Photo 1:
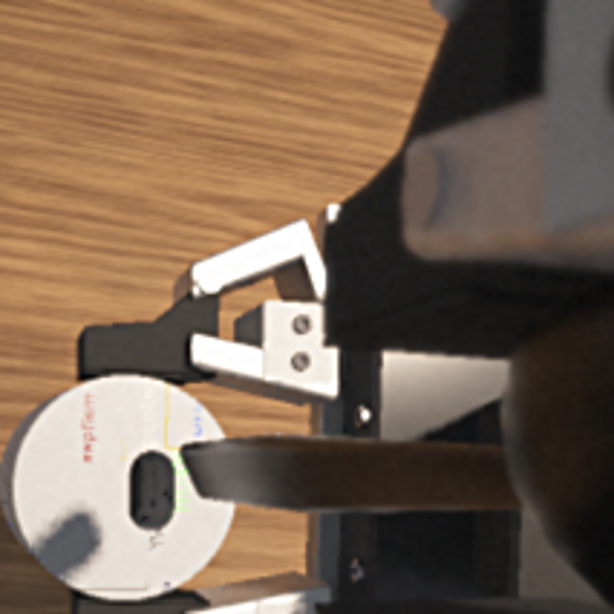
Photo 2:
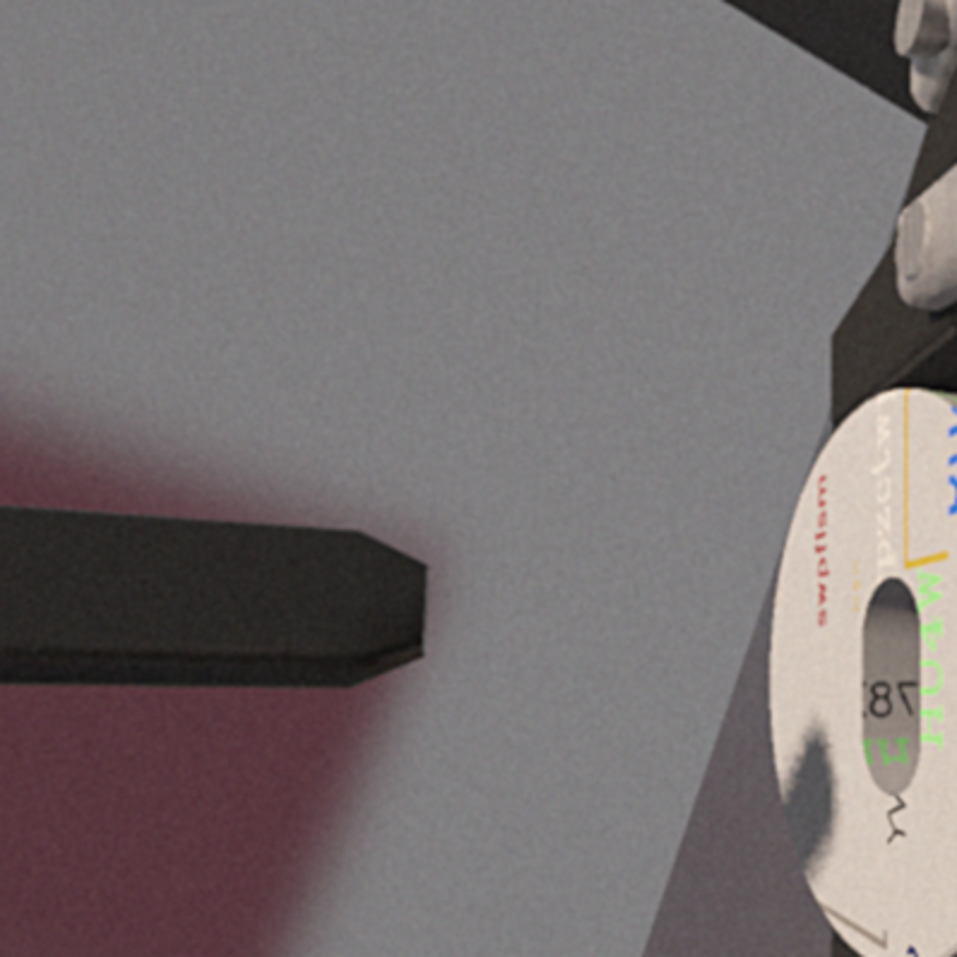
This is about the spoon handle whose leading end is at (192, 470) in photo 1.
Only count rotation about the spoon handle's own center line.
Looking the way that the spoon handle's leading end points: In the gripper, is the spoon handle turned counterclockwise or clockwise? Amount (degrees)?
Counterclockwise, 26 degrees
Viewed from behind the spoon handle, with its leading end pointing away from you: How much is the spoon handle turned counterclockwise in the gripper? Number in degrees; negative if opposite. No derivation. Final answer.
26
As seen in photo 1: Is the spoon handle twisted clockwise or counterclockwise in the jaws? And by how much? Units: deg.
Counterclockwise, 26 degrees
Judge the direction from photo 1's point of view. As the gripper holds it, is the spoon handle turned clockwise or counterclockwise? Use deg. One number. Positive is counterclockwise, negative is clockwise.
26
